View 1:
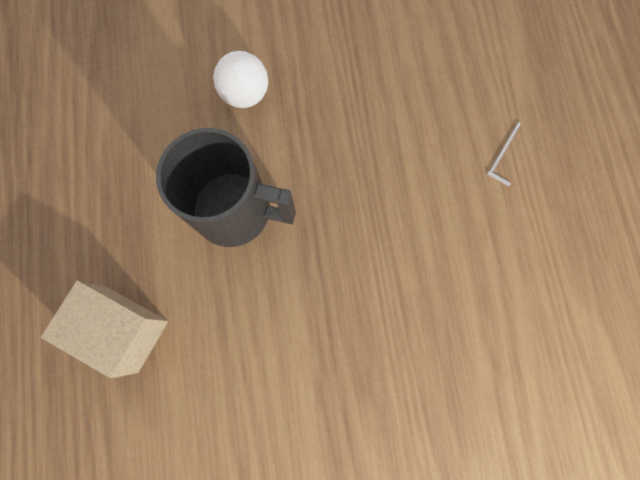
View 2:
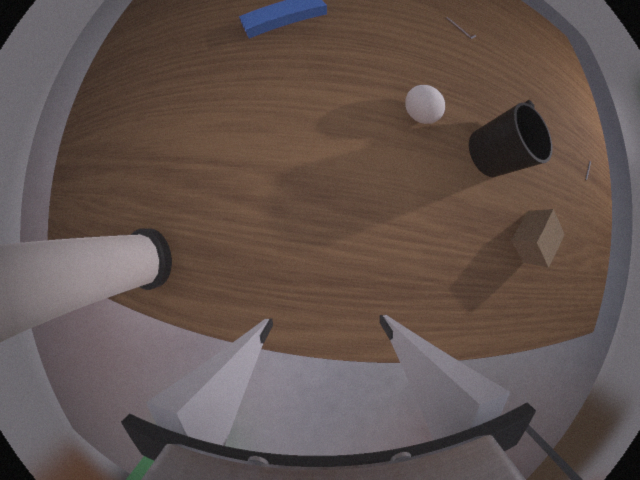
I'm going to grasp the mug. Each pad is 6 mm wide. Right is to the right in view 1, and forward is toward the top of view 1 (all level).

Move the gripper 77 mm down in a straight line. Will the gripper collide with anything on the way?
No
